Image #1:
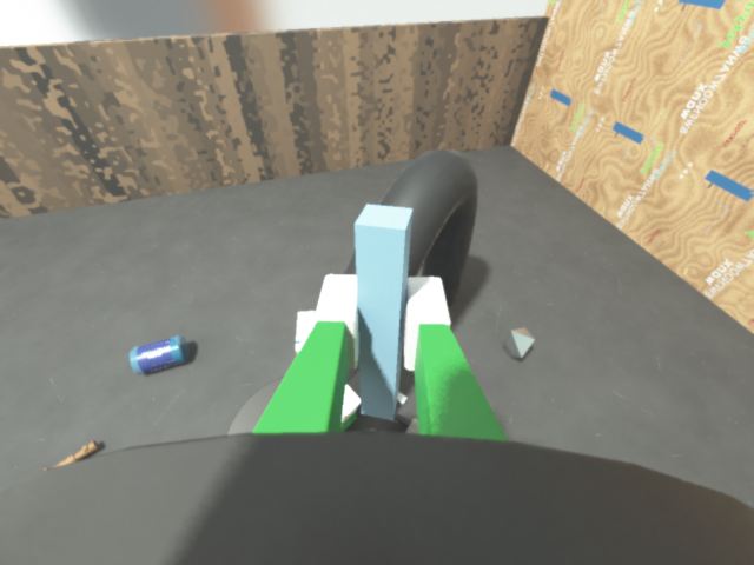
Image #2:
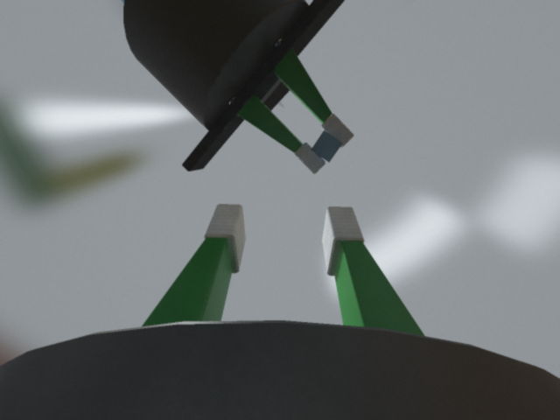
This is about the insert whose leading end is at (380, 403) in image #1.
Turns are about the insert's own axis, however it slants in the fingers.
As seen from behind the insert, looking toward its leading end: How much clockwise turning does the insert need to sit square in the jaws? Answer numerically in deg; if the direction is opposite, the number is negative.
-11
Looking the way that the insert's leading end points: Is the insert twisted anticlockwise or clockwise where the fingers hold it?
clockwise
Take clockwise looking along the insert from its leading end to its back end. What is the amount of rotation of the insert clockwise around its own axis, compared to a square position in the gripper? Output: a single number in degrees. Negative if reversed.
-11
